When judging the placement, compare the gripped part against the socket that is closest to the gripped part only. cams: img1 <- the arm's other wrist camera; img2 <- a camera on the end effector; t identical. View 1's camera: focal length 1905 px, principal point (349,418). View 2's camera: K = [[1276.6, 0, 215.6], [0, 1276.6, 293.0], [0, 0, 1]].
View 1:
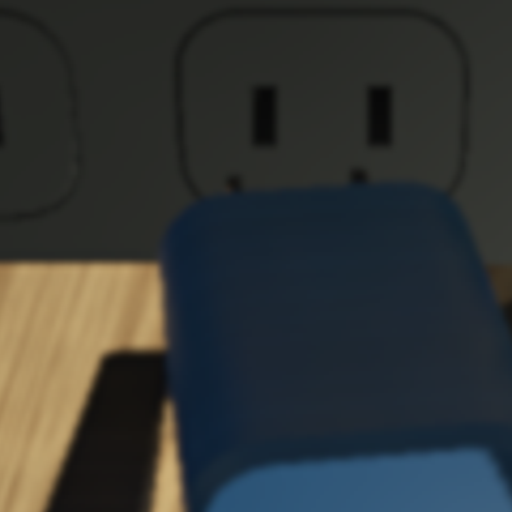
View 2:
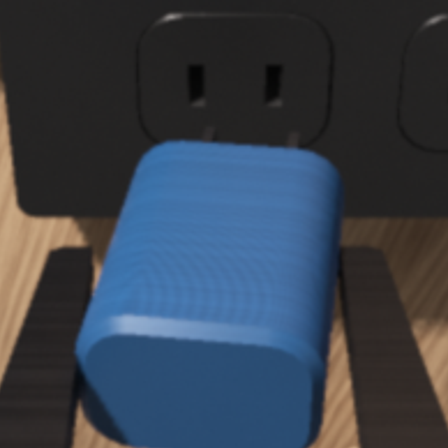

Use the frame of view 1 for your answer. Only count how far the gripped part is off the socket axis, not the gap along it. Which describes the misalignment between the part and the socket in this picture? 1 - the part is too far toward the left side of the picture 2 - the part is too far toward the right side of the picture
1

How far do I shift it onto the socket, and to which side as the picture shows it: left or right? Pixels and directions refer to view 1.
2.5 mm to the right

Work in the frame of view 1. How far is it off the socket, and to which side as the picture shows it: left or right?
2.5 mm to the left

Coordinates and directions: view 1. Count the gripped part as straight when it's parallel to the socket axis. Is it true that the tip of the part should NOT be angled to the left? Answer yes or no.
yes
